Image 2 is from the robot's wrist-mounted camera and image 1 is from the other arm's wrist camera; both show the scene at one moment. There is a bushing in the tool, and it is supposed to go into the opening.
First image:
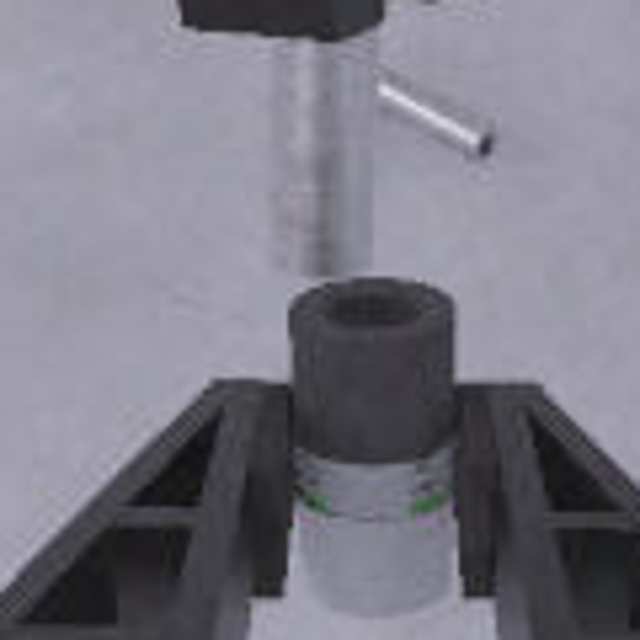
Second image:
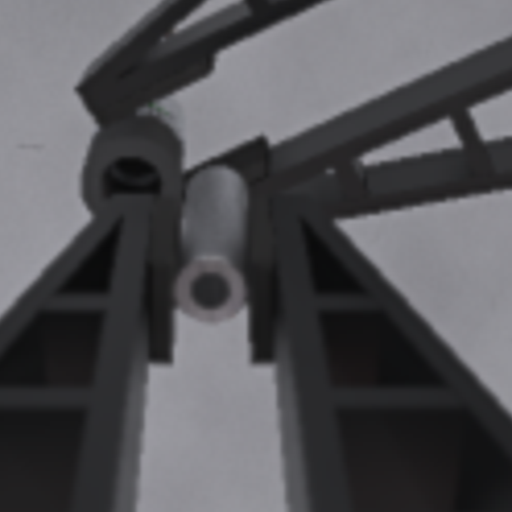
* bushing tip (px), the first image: (320, 261)
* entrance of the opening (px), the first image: (372, 307)
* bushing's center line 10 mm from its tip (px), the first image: (323, 117)
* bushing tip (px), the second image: (216, 195)
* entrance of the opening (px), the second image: (131, 186)
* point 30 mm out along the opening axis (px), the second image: (113, 293)
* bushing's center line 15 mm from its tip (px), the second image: (213, 242)
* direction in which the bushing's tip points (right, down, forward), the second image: [0.04, -0.42, 0.91]
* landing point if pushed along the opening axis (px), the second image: (216, 173)
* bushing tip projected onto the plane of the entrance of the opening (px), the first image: (322, 361)
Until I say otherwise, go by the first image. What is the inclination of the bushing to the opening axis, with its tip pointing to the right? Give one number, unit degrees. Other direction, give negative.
-3
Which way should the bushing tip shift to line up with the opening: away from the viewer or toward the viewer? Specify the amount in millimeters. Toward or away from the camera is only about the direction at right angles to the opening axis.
away, 9.8 mm
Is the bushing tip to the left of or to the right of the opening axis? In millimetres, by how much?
left, 3.6 mm
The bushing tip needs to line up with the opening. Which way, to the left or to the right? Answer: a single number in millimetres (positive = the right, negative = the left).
+3.6
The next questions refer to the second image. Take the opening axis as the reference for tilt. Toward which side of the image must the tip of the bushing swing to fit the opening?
Left
